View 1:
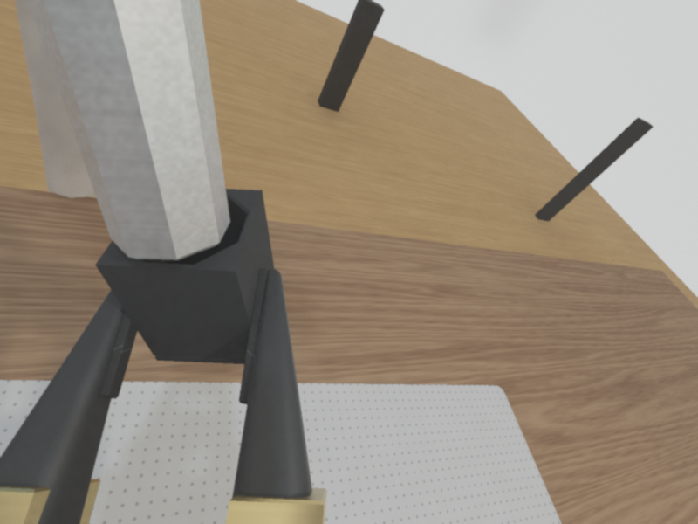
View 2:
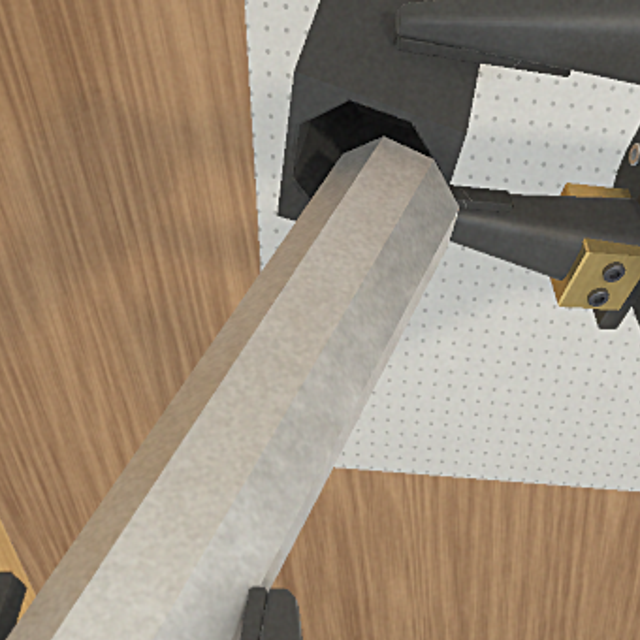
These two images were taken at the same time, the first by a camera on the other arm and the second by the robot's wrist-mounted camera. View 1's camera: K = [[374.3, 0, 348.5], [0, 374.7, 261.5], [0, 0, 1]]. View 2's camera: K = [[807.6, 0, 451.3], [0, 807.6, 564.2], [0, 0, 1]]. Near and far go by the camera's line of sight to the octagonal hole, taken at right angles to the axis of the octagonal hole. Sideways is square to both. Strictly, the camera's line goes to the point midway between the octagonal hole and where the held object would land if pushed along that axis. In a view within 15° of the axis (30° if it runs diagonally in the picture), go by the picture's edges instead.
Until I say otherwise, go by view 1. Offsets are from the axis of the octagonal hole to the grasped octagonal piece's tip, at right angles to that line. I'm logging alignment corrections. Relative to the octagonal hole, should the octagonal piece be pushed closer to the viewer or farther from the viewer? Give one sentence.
It should be pushed farther from the viewer.
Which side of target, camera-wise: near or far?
Near.
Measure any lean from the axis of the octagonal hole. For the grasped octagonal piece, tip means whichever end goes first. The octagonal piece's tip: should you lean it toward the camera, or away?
away
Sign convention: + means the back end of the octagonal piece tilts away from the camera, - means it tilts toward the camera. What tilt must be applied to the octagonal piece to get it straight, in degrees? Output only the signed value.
-10
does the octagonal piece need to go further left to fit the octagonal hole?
no
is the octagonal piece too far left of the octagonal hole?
yes
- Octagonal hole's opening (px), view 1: (188, 223)
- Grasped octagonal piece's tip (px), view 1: (174, 234)
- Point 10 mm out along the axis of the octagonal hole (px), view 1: (175, 186)
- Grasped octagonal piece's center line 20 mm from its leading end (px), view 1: (152, 139)
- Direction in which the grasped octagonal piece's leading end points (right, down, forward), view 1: [-0.05, 0.83, 0.56]
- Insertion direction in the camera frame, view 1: [-0.04, 0.70, 0.71]
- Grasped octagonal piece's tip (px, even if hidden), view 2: (398, 198)
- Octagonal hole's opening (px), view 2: (365, 177)
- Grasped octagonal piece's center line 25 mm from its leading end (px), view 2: (344, 290)
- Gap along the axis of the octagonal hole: 2.1 mm
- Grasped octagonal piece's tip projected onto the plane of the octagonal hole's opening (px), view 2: (400, 190)
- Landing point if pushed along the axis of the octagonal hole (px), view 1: (177, 242)
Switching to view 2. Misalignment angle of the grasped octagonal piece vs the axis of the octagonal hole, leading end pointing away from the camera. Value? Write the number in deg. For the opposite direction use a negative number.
1
